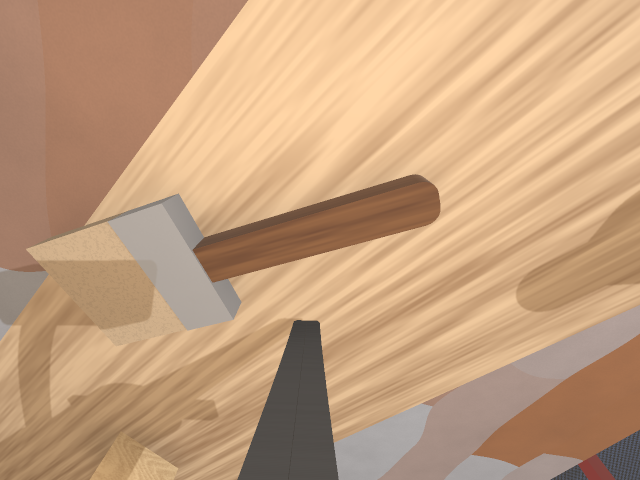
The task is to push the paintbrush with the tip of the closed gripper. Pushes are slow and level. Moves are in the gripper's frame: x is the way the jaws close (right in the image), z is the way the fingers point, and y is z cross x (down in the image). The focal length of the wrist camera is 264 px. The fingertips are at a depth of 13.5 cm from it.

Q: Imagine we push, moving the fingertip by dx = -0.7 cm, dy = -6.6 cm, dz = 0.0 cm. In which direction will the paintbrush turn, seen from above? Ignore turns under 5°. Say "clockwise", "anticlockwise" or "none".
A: anticlockwise
